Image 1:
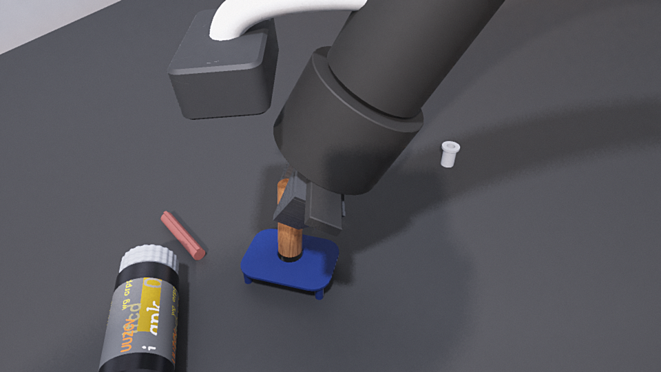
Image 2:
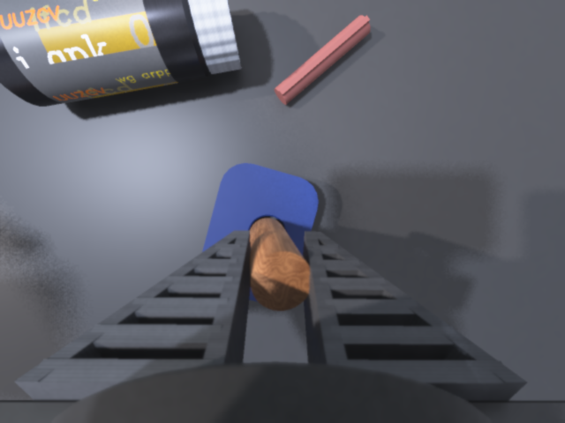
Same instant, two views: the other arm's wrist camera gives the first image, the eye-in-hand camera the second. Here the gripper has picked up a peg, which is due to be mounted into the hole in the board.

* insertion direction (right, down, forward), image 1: [-0.02, 0.78, 0.62]
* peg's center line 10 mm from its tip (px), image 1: [290, 236]
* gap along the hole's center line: 3 mm
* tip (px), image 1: [290, 249]
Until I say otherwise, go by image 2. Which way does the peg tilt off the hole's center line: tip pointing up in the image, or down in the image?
up
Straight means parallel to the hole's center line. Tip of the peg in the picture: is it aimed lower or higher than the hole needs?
higher
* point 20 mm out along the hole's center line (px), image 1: [288, 229]
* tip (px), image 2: [267, 235]
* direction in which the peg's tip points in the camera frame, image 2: [-0.13, -0.14, 0.98]
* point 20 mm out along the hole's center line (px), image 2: [267, 244]
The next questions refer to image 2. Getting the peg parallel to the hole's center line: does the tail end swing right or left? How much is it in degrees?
4.1° left
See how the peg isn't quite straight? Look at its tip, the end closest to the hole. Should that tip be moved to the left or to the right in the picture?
Right
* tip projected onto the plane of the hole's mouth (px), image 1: [290, 252]
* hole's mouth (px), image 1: [290, 252]
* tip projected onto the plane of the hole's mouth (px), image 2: [267, 234]
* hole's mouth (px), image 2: [267, 234]
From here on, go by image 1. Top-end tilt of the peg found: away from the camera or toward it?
The top end is tilted 3.9° away from the camera.
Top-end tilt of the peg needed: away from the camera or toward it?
The top end needs tilting 3.9° toward the camera.
